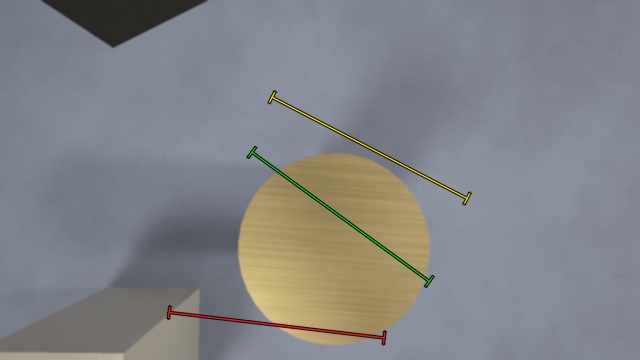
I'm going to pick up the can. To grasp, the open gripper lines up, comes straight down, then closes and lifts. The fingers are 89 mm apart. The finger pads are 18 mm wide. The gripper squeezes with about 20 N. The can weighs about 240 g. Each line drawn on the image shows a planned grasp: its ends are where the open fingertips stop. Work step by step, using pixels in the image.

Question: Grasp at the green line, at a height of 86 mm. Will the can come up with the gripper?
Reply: Open fingertips: (251, 152) and (429, 281)
Way in: clear.
The fingers overlap it by 48 mm from their tips.
Width at the pads: 52 mm
Once gripped, the pads press on it head-on.
Weight: about 240 g
Center of mass: (328, 223), 7 mm horizontally from the middle of where it's gripped
The pads can hold that.
Answer: Yes
